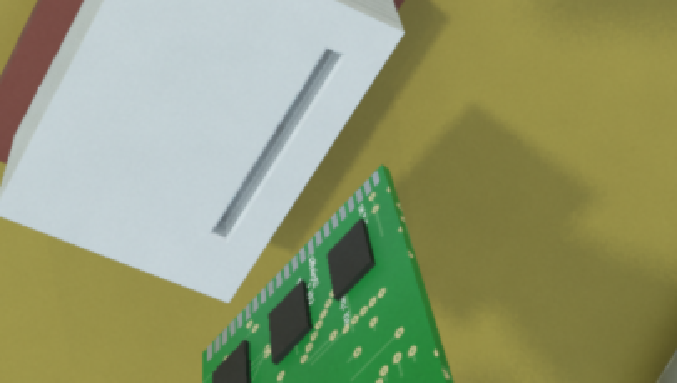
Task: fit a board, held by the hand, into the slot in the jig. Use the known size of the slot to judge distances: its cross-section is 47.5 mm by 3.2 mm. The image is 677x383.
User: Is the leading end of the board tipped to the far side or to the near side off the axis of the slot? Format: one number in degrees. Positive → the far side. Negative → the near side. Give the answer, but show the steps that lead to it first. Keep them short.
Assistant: If it were straight, the board would be seen about 40° from end-on
It's seen about 34° from end-on
Its back end leans 40 - 34 = 6° to the near side, so its leading end points to the far side
=> 6

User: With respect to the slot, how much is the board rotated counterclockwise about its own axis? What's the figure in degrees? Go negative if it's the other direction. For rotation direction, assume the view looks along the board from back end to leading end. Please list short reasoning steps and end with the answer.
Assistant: Across its leading end, its midline runs from (207, 352) to (384, 167)
Matched to the slot, that would run from (230, 364) to (360, 153)
So it's rolled about 12° clockwise
=> -12

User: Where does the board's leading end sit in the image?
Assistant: (293, 262)

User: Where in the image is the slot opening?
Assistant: (274, 148)

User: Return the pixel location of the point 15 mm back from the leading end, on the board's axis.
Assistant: (299, 318)

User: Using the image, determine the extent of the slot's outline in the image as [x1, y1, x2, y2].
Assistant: [212, 49, 342, 240]

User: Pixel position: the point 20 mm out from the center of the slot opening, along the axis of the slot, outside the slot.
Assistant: (281, 211)

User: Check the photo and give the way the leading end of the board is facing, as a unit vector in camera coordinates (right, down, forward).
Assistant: [-0.04, -0.33, 0.94]

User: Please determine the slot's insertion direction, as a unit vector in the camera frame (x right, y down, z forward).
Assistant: [-0.05, -0.43, 0.90]

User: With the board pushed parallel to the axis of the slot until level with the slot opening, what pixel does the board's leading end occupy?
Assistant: (280, 143)

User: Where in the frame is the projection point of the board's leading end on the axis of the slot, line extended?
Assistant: (287, 268)
